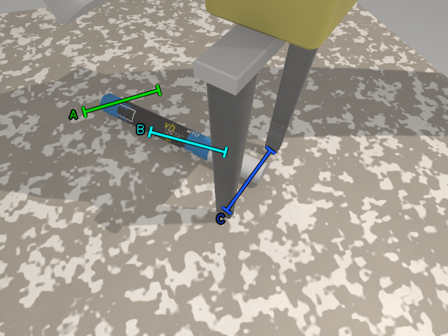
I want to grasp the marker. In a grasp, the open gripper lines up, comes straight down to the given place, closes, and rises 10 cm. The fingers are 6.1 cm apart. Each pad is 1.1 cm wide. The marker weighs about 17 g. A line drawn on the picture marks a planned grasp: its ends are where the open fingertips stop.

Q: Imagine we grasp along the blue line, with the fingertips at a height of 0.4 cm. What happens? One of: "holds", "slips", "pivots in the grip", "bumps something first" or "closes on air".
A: holds
